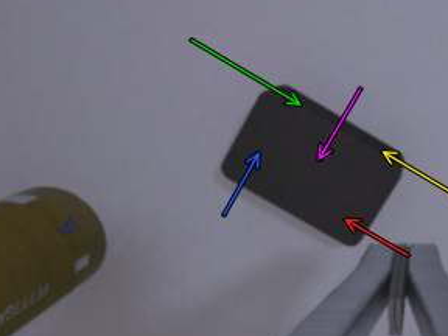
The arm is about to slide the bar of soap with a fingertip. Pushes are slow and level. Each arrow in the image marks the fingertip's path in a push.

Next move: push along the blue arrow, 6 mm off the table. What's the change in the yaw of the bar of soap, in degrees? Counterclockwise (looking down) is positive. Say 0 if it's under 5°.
-22
